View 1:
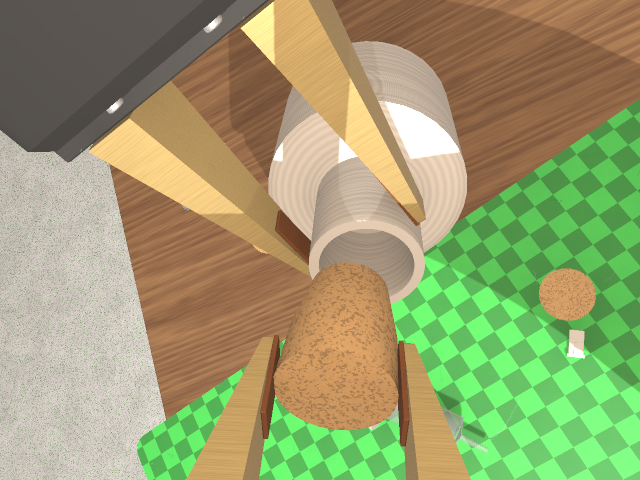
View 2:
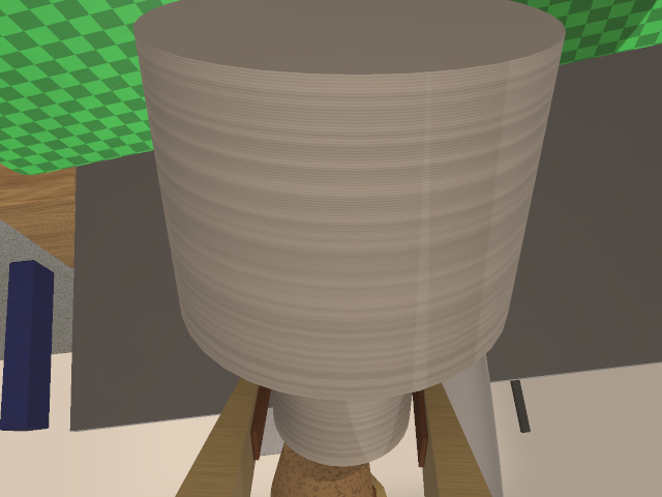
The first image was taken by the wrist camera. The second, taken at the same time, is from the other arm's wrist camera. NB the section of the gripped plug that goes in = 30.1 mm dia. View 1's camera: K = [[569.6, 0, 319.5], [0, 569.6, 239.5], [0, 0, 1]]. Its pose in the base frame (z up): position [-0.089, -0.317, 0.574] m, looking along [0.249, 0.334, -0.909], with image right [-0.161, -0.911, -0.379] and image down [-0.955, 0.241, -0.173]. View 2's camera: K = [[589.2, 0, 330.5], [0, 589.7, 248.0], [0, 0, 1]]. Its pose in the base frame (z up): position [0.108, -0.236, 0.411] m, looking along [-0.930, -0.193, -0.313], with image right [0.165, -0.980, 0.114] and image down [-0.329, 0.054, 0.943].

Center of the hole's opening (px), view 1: [366, 266]
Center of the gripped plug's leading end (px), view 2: [325, 446]
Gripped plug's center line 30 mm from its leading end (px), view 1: [338, 369]
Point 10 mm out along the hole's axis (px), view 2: [341, 434]
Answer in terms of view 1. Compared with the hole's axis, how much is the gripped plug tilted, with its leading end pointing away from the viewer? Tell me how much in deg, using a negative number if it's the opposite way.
0
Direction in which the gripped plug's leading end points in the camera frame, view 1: [0.14, -0.61, 0.78]
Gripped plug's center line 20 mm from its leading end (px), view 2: [321, 494]
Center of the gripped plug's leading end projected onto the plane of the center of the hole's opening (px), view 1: [350, 266]
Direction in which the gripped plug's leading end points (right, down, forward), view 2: [0.06, -0.87, -0.49]
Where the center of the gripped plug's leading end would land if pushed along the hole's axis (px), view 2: [325, 416]
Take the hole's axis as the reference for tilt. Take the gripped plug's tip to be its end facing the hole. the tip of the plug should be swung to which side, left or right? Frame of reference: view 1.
left
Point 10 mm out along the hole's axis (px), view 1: [366, 288]
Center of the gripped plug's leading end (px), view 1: [349, 291]
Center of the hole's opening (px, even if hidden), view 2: [341, 409]
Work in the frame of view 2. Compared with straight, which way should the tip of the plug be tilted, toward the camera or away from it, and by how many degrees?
Toward the camera, 3°
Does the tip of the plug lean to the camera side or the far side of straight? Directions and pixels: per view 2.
It leans to the far side, by 3°.
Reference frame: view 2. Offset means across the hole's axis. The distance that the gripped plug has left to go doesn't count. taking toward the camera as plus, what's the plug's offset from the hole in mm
+2.8 mm
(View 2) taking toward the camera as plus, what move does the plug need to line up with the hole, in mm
-2.8 mm
